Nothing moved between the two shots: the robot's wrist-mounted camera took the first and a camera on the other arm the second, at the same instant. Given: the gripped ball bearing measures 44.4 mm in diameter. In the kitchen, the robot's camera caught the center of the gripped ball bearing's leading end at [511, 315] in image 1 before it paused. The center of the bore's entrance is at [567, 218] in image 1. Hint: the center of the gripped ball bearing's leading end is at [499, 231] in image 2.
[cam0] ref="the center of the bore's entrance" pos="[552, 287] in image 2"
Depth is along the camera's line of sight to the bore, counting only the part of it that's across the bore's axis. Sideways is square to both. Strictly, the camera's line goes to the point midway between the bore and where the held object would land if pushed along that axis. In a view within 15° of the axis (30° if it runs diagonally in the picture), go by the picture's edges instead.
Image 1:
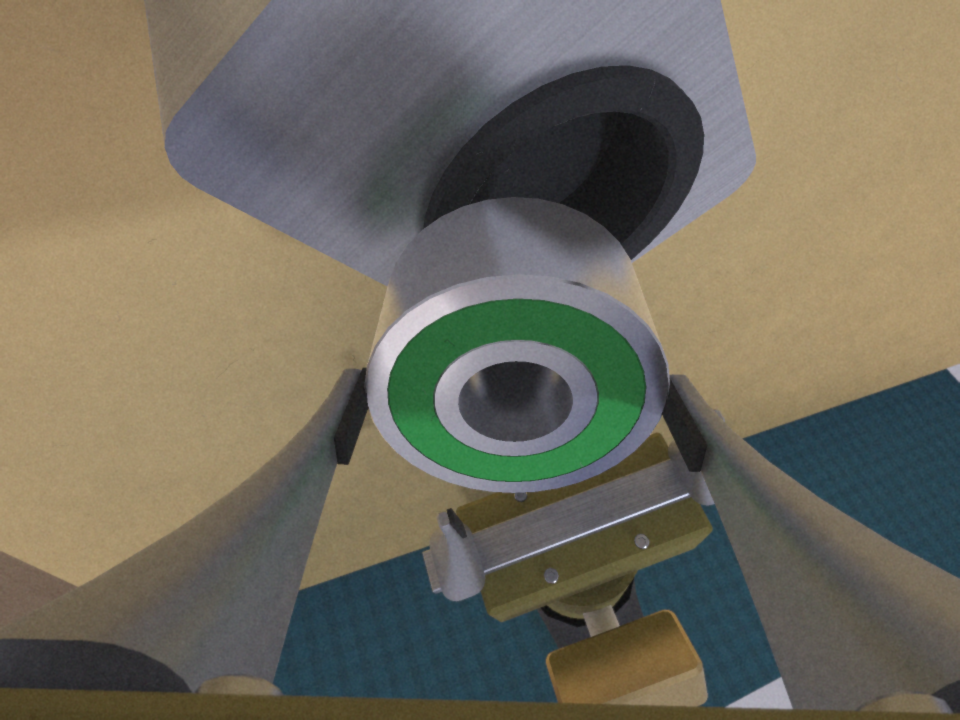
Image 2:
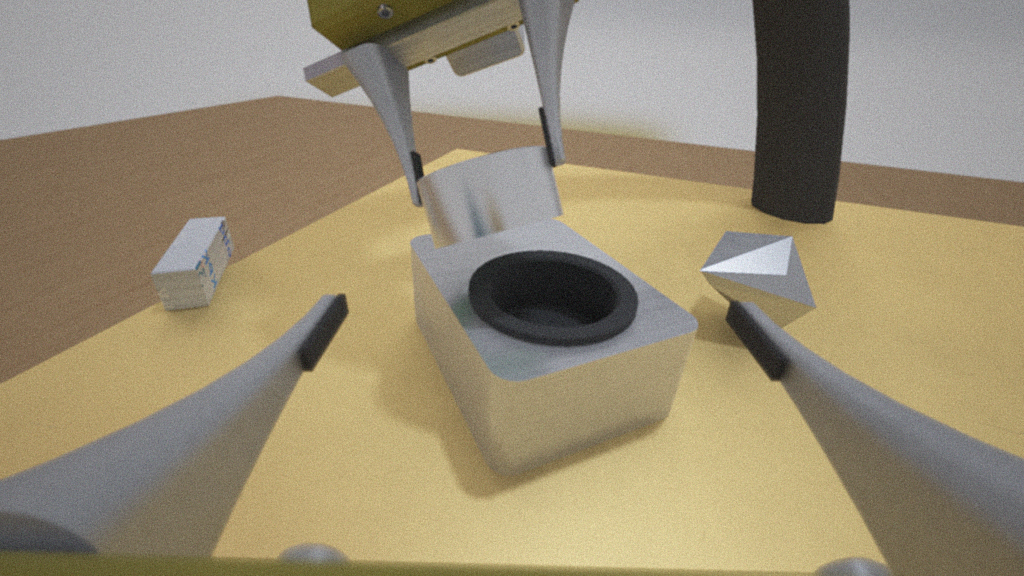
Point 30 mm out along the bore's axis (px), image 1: [641, 336]
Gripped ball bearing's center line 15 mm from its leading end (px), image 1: [513, 372]
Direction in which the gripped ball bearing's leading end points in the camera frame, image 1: [0.02, -0.65, 0.76]
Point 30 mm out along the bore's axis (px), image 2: [562, 205]
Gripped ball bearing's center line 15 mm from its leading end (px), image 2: [487, 187]
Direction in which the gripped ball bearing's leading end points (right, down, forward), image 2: [0.25, 0.96, 0.13]
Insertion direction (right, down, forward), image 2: [-0.05, 0.86, 0.51]
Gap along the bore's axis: 18.4 mm
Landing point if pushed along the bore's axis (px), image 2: [497, 279]
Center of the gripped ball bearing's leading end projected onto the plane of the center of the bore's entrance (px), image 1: [475, 241]
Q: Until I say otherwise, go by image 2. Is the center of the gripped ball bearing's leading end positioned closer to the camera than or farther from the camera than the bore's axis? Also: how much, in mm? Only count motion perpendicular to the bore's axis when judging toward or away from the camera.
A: 2.7 mm farther
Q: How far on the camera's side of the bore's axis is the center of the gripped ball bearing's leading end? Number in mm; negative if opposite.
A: -2.7
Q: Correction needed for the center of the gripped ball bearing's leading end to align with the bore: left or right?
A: Right
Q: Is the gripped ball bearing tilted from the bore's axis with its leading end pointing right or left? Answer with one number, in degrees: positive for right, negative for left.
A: +19
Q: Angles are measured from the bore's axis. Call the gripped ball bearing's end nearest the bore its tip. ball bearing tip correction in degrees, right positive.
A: -19
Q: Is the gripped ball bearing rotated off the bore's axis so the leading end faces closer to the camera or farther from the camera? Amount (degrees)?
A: 22 degrees closer
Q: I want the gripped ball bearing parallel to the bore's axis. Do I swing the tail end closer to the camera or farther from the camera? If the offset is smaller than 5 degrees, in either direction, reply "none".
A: Closer
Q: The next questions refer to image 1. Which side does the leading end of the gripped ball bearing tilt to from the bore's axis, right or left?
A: Right
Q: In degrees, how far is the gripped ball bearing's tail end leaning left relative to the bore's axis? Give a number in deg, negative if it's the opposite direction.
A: +11
